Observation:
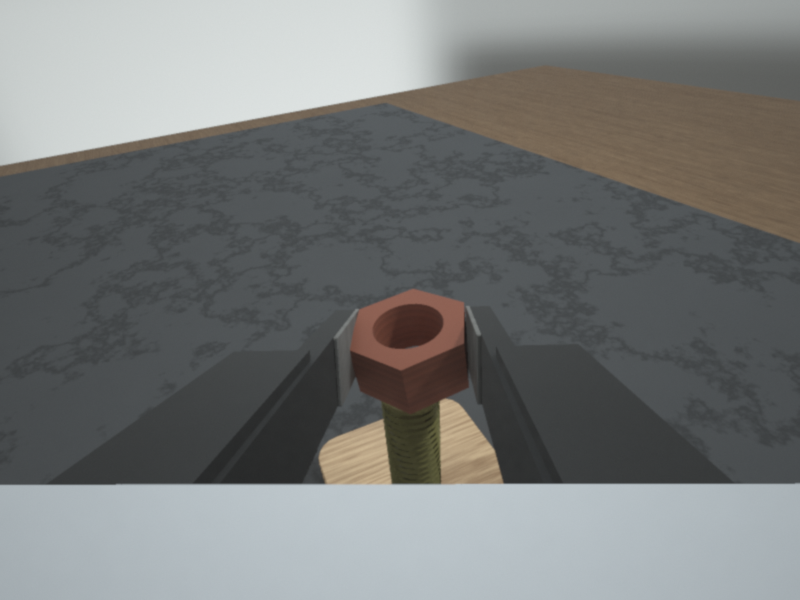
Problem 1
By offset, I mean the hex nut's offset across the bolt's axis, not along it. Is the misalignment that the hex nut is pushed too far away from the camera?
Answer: No

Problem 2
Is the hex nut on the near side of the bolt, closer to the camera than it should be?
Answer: Yes

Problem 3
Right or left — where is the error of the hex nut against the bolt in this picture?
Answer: Right

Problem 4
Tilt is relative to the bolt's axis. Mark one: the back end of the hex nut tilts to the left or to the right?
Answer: left

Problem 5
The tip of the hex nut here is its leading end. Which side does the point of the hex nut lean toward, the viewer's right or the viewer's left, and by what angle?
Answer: The viewer's right, 6°
